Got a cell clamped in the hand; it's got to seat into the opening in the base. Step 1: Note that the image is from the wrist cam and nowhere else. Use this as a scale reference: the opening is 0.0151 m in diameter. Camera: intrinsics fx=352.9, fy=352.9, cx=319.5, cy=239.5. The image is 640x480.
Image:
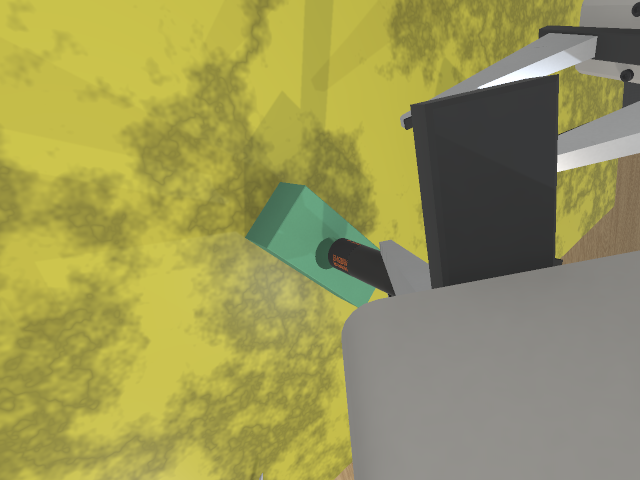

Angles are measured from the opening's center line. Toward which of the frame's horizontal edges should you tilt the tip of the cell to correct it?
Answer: Toward the bottom edge
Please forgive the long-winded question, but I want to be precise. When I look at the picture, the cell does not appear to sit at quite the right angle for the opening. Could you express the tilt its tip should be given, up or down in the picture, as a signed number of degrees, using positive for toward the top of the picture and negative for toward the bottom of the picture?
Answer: -1.9°
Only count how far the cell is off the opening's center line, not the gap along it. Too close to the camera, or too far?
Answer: Too far.
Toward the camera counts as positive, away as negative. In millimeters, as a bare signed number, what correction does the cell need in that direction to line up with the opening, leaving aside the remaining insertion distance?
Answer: 2.1
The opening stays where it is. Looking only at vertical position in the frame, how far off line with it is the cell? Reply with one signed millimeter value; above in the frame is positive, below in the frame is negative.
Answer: +1.9 mm
